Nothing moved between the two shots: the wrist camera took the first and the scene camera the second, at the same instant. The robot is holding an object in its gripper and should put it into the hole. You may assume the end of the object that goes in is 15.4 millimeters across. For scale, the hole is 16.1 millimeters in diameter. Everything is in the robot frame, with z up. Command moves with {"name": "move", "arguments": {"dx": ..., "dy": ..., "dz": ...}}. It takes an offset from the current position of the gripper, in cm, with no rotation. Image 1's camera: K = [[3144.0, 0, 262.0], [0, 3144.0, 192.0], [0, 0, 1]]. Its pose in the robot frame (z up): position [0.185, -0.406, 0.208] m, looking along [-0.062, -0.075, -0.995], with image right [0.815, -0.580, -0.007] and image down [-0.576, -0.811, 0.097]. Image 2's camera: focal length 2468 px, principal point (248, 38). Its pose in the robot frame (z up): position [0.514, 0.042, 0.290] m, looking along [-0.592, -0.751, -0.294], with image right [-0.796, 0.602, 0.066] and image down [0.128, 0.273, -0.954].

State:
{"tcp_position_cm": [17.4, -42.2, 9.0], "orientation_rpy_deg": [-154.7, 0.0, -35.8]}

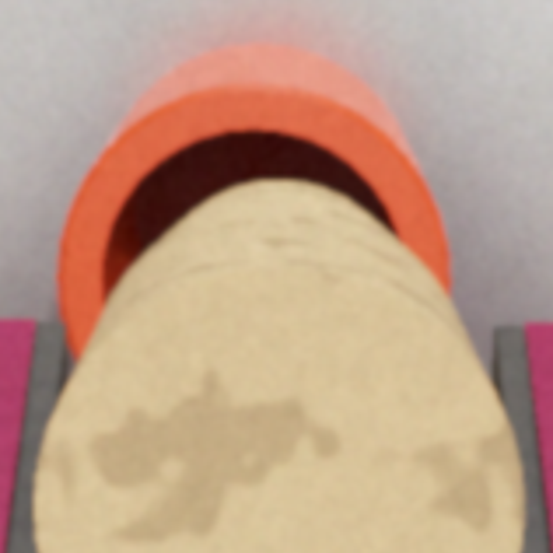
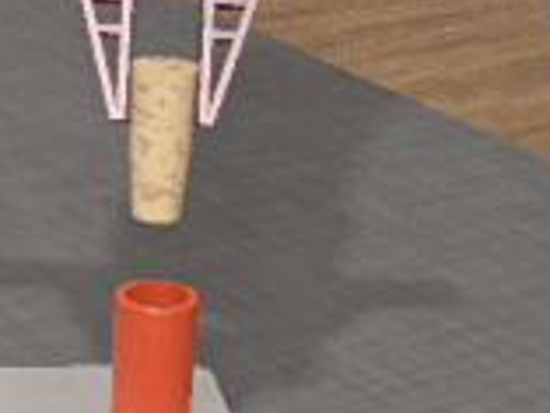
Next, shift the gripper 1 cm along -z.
{"name": "move", "arguments": {"dx": 0.0, "dy": 0.0, "dz": -1.0}}
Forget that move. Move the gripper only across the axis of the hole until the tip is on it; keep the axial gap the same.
{"name": "move", "arguments": {"dx": -0.2, "dy": 0.0, "dz": 0.0}}
